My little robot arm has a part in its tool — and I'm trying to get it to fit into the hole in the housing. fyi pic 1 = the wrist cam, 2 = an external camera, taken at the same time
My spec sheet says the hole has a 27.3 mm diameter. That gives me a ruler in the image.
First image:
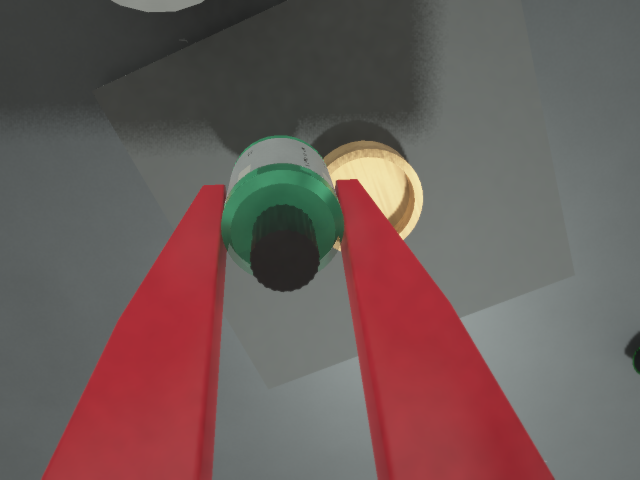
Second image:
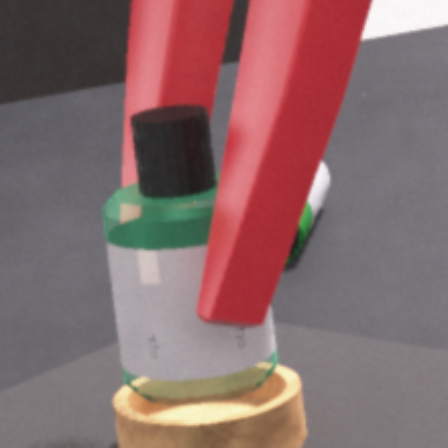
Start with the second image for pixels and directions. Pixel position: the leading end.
(202, 383)
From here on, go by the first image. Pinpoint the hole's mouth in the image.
(366, 204)
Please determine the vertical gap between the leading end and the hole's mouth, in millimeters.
10
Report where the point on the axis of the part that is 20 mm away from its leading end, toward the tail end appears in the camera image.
(282, 211)
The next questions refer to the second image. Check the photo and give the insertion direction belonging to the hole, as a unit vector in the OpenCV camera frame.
[0.13, 0.98, 0.14]
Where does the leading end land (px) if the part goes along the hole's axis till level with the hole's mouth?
(210, 445)
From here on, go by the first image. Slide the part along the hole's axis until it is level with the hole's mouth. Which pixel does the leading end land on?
(279, 169)
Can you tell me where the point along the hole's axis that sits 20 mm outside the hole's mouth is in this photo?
(380, 233)
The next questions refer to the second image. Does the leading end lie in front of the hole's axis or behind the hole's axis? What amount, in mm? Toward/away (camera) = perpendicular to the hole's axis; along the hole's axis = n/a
26 mm in front
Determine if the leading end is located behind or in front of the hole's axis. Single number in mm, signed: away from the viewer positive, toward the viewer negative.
-26
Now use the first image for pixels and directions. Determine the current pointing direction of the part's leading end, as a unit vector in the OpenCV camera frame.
[-0.07, -0.44, 0.90]
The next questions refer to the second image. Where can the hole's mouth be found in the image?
(206, 391)
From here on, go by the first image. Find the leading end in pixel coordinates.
(280, 181)
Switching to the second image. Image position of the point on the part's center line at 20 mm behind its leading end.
(186, 260)
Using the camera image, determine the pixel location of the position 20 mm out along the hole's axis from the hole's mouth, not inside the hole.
(192, 277)
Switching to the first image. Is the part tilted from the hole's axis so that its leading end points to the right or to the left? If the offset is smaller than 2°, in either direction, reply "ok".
ok
